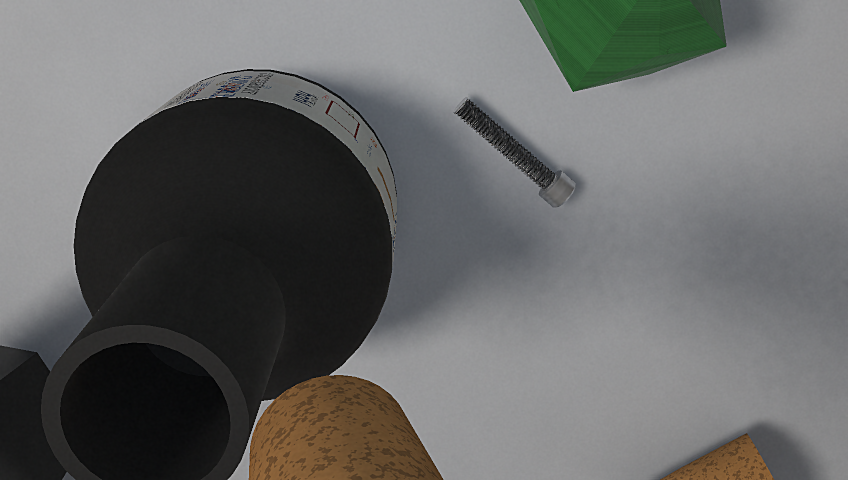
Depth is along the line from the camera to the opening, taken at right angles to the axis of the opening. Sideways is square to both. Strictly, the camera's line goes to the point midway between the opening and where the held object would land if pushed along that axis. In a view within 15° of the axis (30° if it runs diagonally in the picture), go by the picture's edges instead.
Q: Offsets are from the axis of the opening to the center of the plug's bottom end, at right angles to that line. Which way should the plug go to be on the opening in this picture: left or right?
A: left
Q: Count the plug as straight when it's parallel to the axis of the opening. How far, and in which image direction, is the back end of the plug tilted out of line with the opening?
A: 11° to the right
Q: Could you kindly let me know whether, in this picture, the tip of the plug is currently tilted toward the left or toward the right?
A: The tip is tilted toward the left.
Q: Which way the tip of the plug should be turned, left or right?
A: It should be turned to the right.
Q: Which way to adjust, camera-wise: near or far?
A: Far.
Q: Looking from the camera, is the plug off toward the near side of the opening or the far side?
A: Near side
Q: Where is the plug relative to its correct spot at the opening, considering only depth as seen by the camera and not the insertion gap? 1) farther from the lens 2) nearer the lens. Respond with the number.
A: 2
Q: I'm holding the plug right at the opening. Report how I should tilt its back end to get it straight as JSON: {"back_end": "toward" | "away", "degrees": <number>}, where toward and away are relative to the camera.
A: {"back_end": "away", "degrees": 5}
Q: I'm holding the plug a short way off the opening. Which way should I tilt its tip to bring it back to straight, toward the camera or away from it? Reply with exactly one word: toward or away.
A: toward
